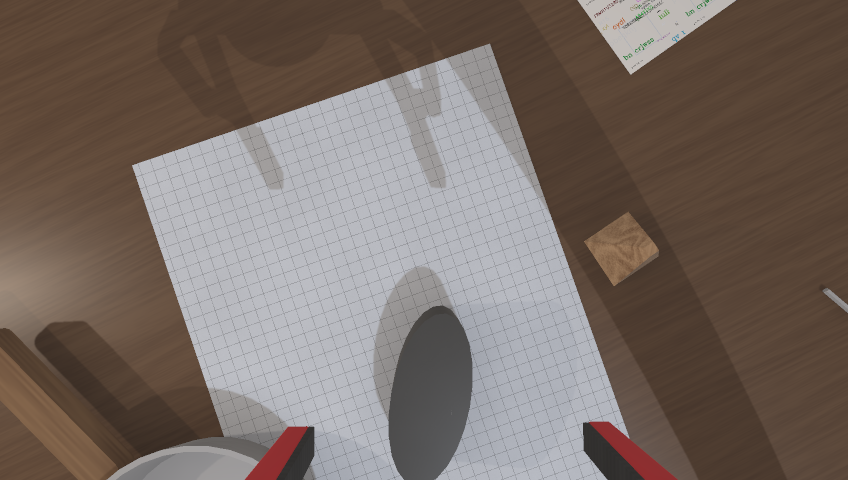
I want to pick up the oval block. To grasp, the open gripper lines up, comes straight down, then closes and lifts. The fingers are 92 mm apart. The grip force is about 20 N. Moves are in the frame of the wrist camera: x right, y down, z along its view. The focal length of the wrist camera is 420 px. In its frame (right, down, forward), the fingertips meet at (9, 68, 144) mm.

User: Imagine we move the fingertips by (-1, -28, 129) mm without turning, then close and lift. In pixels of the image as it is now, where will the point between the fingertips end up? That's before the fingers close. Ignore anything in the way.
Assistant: (436, 301)

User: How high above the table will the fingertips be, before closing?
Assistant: 12 mm

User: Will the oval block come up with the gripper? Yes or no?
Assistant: No
